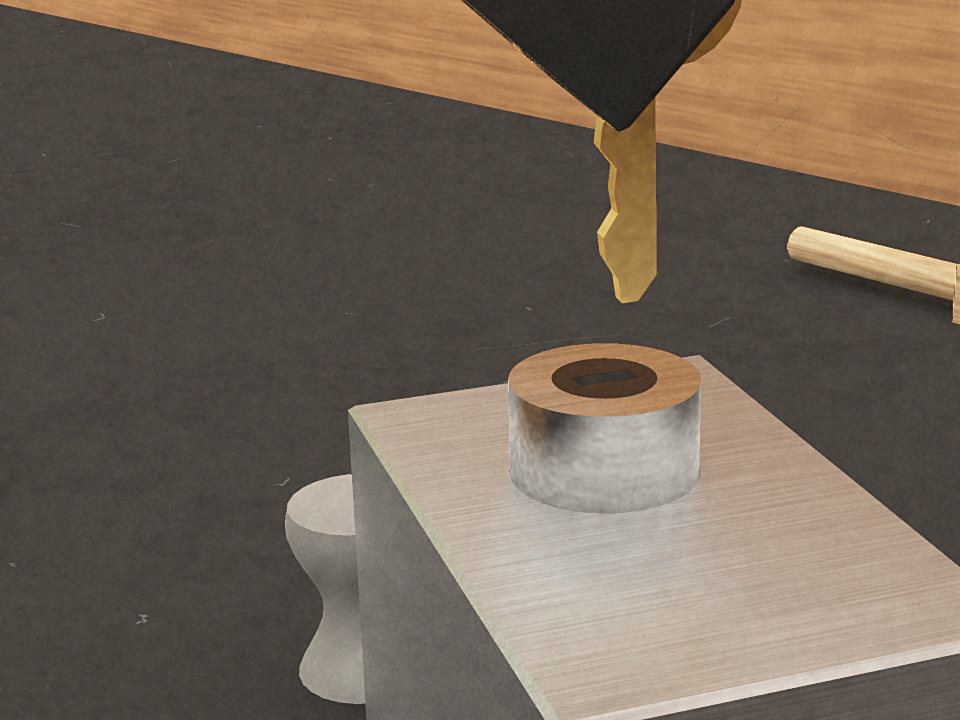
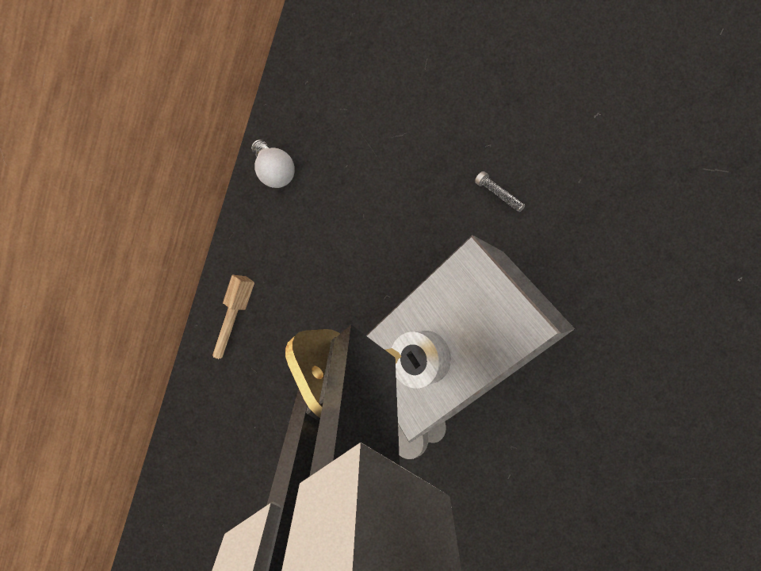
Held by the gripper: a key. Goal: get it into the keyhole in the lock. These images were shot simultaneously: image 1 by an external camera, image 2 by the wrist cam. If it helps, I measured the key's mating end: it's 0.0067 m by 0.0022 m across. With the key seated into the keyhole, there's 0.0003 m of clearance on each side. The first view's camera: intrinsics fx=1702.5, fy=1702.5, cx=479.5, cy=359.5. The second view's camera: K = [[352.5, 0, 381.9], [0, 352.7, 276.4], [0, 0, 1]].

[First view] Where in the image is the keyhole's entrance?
(604, 378)
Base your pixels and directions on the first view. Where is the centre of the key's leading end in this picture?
(626, 298)
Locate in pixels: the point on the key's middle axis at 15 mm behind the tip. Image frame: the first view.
(625, 177)
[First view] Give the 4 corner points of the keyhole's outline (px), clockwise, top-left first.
(571, 378), (628, 369), (637, 378), (580, 386)
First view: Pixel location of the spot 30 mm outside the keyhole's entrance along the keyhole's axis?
(604, 133)
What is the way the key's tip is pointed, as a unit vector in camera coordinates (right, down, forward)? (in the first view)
[0.05, 0.91, 0.41]
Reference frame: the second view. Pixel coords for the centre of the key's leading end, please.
(398, 356)
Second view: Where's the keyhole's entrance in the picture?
(413, 359)
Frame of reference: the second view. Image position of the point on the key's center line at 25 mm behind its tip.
(363, 364)
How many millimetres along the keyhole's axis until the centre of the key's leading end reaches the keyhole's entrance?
9.8 mm
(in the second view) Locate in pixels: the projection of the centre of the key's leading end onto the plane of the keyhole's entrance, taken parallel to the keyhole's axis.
(410, 353)
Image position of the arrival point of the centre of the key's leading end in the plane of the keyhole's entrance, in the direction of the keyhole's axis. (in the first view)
(626, 375)
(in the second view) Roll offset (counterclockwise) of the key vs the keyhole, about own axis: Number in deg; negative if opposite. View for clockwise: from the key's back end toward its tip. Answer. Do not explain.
-3
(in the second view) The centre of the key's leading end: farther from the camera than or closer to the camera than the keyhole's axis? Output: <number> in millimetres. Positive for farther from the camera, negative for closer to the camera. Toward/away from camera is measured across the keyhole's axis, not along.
0.9
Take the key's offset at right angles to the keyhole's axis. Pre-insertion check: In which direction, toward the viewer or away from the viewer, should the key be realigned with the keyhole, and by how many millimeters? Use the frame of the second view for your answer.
Toward the viewer, 0.9 mm
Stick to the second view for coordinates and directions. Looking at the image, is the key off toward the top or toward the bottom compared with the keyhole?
It's off toward the top of the image.
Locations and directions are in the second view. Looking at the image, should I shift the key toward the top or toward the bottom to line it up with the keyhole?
Shift it toward the bottom of the image.
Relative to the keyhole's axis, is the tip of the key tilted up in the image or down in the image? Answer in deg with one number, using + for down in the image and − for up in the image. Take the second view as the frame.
-1
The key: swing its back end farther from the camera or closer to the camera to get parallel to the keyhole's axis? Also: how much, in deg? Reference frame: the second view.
2° farther
